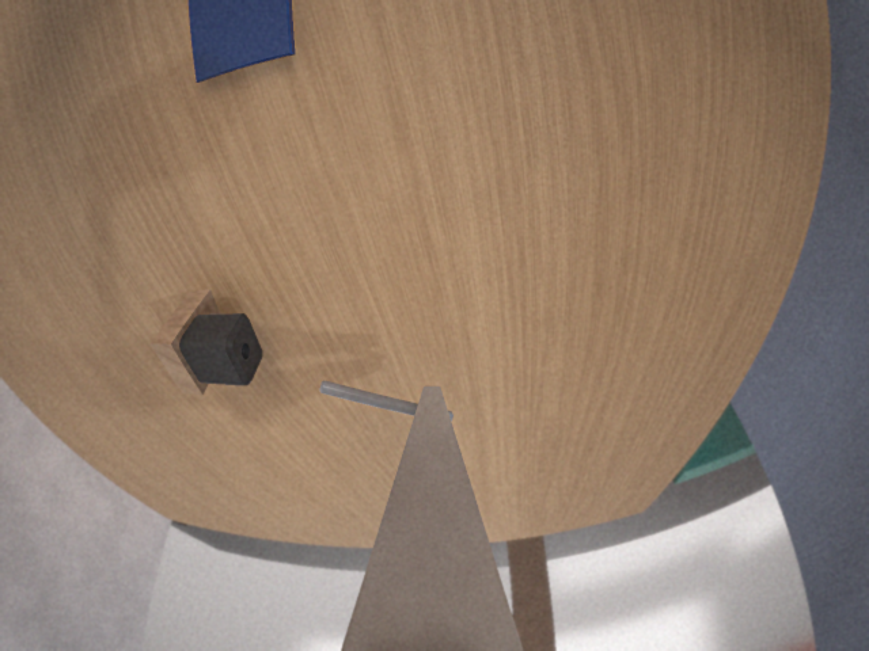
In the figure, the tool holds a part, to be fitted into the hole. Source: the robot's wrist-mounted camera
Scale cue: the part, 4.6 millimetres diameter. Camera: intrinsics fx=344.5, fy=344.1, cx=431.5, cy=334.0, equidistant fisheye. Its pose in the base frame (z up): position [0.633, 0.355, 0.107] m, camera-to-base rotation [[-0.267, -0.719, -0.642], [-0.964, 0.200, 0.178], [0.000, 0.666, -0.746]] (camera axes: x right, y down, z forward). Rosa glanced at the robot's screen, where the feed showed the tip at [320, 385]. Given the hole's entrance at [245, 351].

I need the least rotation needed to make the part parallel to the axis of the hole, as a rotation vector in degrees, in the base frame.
[0, 0, 21]

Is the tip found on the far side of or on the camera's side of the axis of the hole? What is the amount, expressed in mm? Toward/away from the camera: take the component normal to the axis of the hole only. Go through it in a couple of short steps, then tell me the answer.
Tip at [320, 385], hole at [245, 351]
Gap along the axis ≈ 33.2 mm
Pushed straight in, it lands at [237, 382]
Its miss has a component of 7.3 px towards the camera
Scale that way ≈ 1.34 px/mm
Offset = 7.3 / 1.34 = 5.4 mm
=> 5.4 mm to the camera's side

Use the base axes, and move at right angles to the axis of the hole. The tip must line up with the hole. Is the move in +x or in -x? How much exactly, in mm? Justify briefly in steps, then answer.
Move down in the image ≈ -11.5 mm, along [-0.65, 0.18, 0.74]
Move away from the camera ≈ 5.4 mm, along [-0.71, 0.20, -0.67]
x: -11.5 × -0.65 + 5.4 × -0.71 = 3.6 mm
=> 3.6 mm +x

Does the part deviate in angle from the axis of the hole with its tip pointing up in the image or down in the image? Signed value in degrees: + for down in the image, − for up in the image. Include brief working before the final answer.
Tip at [320, 385]
30 mm back along its center line: [404, 407]
If it were straight, that would be at [409, 387]
The difference has a component of 21.3 px down in the image
At about 2.94 px/mm, that's 21.3 / 2.94 = 7.2 mm
Its rear end leans asin(7.2 / 30) = 14° that way, so its tip points up in the image
=> -14

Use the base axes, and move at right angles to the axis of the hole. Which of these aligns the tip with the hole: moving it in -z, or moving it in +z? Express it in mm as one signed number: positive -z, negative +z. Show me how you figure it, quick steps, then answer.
Move down in the image ≈ -11.5 mm, along [-0.65, 0.18, 0.74]
Move away from the camera ≈ 5.4 mm, along [-0.71, 0.20, -0.67]
z: -11.5 × 0.74 + 5.4 × -0.67 = -12.1 mm
=> 12.1

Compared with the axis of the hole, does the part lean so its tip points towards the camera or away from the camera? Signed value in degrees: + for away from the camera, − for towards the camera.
-16

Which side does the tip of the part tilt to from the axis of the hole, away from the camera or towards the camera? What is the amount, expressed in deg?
16° towards
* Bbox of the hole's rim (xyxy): [241, 343, 249, 359]
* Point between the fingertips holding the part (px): [432, 403]
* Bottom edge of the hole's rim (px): [245, 359]
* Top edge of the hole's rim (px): [246, 343]
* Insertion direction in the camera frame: [-1.00, 0.00, 0.00]
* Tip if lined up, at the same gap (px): [325, 352]
